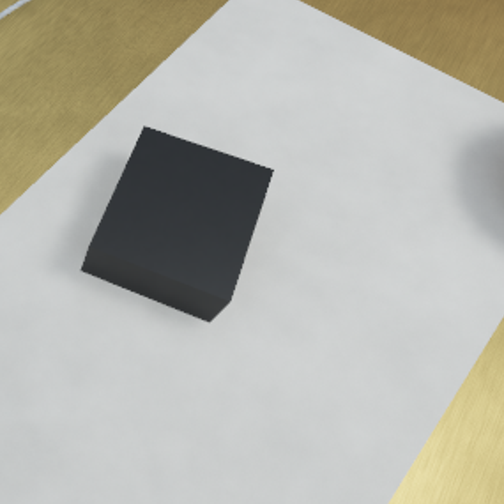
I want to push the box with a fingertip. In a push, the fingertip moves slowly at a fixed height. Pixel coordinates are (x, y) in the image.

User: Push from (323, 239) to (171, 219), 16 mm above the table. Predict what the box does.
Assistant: It slides along with almost no turn.
